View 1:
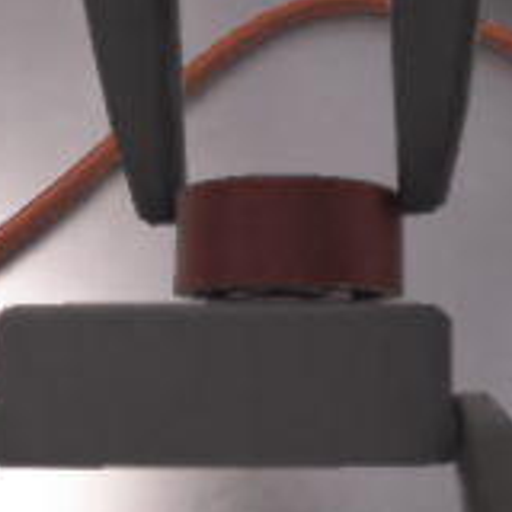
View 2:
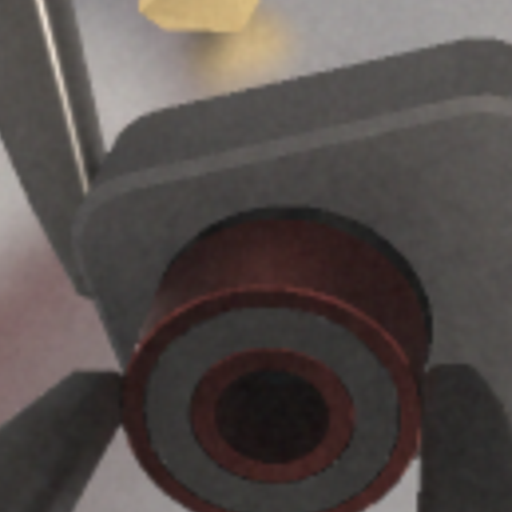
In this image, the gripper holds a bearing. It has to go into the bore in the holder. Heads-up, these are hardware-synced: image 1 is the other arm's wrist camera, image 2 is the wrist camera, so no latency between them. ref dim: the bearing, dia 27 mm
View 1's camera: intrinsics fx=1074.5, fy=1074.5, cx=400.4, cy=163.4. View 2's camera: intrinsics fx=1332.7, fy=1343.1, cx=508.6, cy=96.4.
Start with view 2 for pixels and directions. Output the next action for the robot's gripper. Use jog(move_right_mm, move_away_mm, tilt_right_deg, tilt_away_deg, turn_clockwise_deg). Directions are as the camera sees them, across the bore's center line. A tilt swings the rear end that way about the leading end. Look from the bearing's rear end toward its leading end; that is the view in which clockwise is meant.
jog(0.3, 0.1, 0, 0, 0)

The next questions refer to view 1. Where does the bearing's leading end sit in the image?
[290, 295]

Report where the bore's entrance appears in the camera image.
[288, 316]

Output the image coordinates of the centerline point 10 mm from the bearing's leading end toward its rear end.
[291, 211]

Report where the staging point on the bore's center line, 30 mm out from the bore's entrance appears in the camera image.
[292, 71]

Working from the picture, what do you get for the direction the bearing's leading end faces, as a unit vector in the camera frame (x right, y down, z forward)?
[0.00, 0.98, -0.21]

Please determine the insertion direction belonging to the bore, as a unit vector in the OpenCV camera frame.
[0.01, 0.98, -0.22]

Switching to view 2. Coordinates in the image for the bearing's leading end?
[287, 341]

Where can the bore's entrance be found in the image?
[293, 329]

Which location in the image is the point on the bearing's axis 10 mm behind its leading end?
[274, 404]

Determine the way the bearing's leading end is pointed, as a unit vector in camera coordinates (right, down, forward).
[-0.04, -0.40, 0.92]

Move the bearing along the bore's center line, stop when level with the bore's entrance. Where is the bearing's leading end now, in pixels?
[290, 327]

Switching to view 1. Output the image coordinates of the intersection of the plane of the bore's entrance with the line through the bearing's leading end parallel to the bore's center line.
[289, 316]

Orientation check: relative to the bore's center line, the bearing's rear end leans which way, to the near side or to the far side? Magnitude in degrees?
0°

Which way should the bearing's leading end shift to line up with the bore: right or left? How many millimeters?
0 mm
